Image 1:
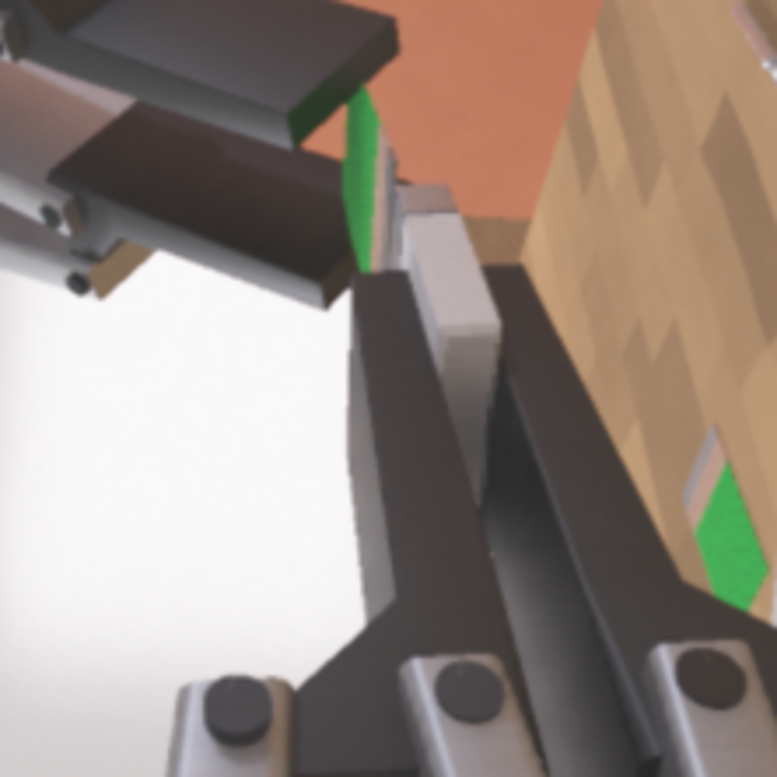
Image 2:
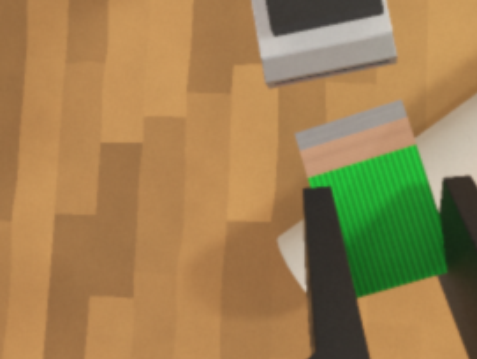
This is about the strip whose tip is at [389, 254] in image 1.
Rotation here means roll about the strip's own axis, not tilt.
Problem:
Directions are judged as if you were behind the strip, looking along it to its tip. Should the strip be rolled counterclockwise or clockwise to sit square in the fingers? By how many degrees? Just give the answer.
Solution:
12° clockwise

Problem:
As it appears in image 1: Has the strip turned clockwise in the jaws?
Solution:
yes
